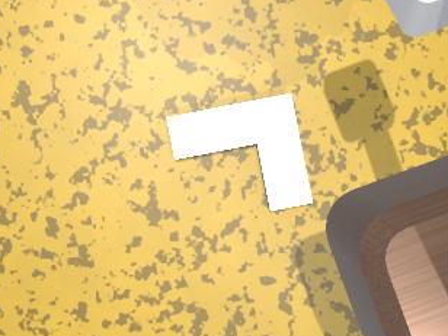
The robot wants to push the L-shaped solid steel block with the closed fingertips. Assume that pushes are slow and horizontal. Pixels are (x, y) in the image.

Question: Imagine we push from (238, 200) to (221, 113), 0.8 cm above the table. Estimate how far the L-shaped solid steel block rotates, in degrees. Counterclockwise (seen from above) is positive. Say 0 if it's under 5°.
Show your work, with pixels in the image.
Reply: In the image, it goes mostly up.
The center of mass is at (250, 142).
The push's line passes left of the center of mass.
Pushing up, left of the center of mass, turns it clockwise.
Answer: -19
